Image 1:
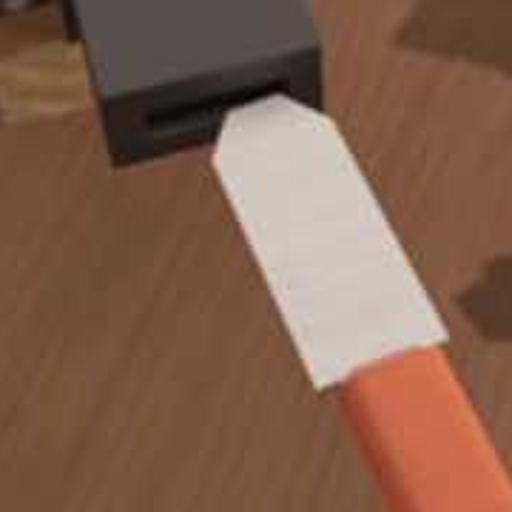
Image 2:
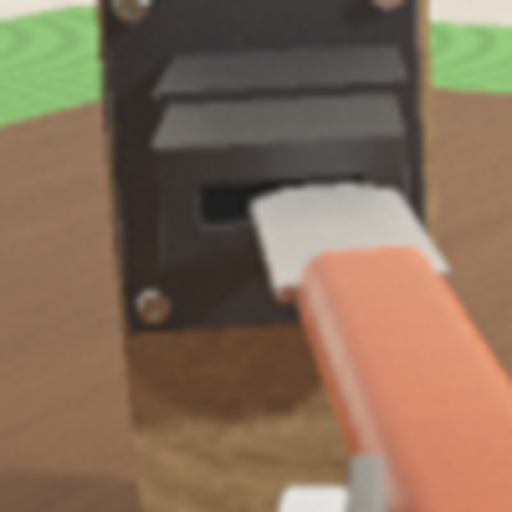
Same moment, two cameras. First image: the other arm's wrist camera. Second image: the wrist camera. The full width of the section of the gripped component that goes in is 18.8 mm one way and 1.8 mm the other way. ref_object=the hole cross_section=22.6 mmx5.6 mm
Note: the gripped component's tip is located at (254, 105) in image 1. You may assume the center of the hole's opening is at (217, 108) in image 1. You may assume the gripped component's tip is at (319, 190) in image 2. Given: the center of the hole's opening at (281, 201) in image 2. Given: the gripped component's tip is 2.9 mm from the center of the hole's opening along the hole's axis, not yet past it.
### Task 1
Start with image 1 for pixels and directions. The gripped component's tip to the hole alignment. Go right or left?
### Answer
left
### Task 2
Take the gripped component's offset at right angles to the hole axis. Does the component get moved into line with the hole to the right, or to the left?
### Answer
left
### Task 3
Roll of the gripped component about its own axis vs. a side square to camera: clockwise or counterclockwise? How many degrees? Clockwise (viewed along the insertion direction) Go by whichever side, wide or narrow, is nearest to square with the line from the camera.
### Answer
clockwise, 14 deg
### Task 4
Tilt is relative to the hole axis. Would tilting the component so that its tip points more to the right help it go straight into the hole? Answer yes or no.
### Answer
yes
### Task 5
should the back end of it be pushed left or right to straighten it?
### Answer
left
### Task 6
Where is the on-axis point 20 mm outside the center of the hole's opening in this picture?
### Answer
(250, 211)
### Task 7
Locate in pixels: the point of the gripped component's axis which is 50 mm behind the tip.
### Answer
(390, 380)
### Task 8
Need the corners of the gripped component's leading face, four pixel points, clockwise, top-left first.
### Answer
(228, 112), (279, 95), (279, 98), (228, 115)
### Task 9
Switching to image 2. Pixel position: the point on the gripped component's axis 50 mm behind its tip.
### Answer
(366, 291)
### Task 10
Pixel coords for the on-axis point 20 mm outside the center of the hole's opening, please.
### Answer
(279, 239)
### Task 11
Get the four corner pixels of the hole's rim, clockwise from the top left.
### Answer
(197, 186), (363, 176), (365, 217), (200, 226)
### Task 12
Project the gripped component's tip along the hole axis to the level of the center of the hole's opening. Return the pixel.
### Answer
(318, 185)
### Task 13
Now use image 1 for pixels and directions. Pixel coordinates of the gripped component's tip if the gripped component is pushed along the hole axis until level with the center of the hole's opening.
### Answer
(249, 91)
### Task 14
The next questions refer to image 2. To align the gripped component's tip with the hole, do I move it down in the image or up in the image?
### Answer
down
